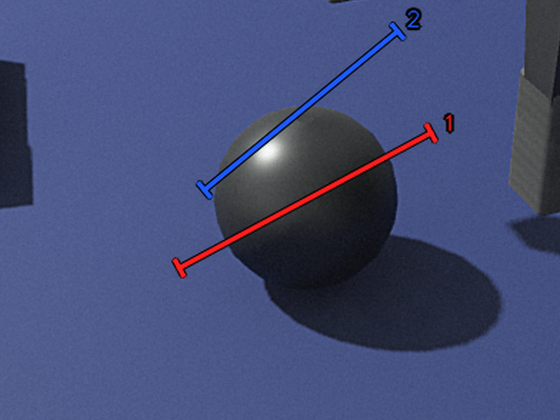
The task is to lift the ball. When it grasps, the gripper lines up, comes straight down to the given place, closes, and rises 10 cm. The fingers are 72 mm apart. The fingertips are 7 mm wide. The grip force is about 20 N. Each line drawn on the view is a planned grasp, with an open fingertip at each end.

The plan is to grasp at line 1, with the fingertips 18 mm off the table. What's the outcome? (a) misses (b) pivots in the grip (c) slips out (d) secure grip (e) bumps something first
d
